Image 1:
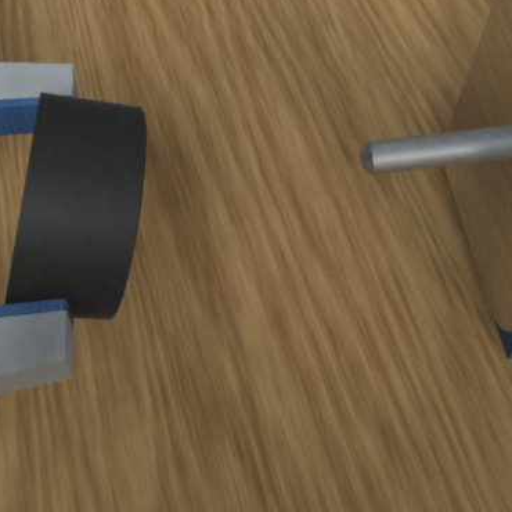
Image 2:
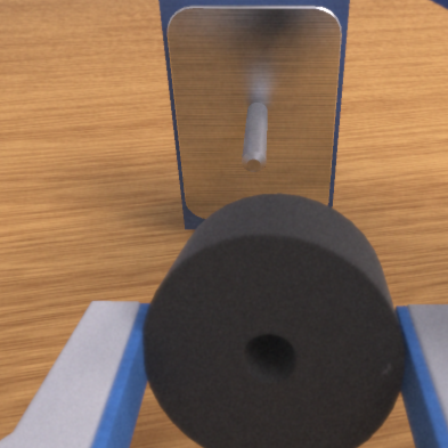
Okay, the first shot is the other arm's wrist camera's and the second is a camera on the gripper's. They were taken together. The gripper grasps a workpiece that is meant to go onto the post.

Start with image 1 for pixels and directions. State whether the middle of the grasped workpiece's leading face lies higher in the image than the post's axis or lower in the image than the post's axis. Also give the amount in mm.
4 mm lower
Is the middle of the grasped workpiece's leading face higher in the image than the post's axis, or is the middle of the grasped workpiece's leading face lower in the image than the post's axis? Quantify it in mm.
4 mm lower
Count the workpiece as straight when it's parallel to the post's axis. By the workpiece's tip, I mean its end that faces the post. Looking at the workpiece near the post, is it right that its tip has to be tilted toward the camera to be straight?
Yes
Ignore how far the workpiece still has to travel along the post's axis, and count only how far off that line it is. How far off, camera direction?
5 mm too close to the camera.
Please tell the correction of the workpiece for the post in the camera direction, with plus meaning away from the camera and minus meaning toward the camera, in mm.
+5 mm
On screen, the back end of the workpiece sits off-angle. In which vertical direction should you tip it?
Down
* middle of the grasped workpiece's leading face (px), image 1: [125, 210]
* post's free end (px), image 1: [362, 159]
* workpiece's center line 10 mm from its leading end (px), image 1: [67, 204]
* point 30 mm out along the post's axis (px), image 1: [208, 177]
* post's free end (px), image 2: [253, 164]
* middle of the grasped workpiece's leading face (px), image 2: [278, 293]
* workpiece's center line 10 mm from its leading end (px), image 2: [274, 326]
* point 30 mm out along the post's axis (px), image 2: [248, 244]
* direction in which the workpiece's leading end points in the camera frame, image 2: [0.09, -0.19, 0.98]
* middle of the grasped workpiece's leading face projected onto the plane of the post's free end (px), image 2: [277, 156]
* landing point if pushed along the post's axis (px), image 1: [370, 180]
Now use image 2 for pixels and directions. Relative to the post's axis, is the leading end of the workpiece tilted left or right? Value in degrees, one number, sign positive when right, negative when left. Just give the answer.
5
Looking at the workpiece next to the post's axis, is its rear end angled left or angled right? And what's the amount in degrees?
5° left
